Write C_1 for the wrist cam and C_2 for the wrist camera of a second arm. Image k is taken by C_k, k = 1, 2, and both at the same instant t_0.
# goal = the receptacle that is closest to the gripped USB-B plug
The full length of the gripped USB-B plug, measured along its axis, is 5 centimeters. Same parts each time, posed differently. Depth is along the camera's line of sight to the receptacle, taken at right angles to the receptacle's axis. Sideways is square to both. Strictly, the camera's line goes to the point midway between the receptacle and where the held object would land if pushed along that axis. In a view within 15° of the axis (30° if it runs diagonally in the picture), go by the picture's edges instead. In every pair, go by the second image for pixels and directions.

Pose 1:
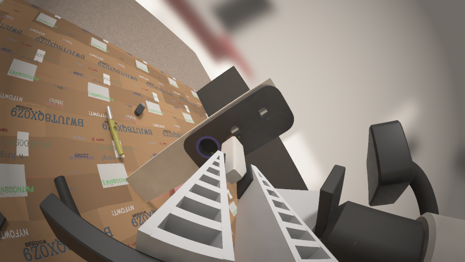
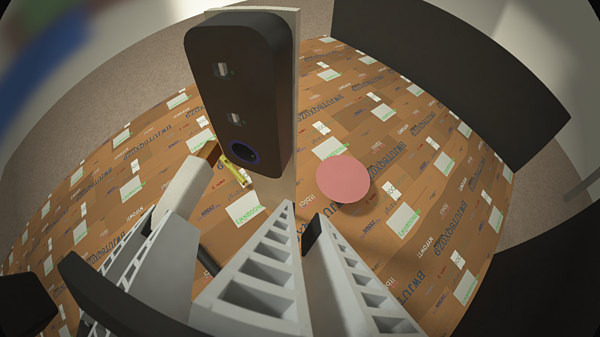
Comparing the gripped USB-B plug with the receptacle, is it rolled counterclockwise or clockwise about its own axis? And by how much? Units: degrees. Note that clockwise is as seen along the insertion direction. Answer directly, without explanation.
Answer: 3 degrees counterclockwise
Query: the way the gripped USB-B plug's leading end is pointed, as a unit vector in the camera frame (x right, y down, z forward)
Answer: [0.31, -0.79, 0.53]

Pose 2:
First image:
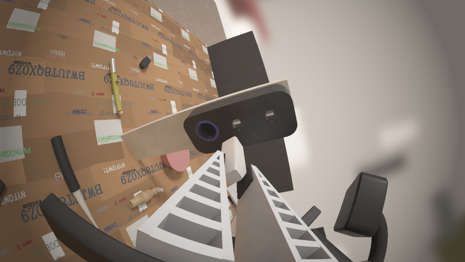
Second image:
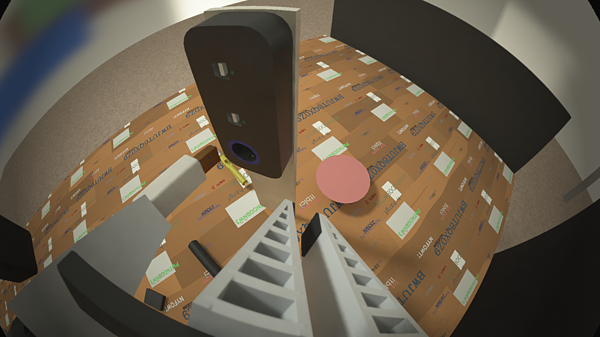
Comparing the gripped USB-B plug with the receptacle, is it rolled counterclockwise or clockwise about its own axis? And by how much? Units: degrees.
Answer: 11 degrees counterclockwise
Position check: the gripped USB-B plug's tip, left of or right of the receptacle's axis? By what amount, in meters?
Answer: 0.002 m right
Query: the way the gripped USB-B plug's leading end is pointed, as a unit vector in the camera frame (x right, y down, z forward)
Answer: [0.48, -0.61, 0.63]
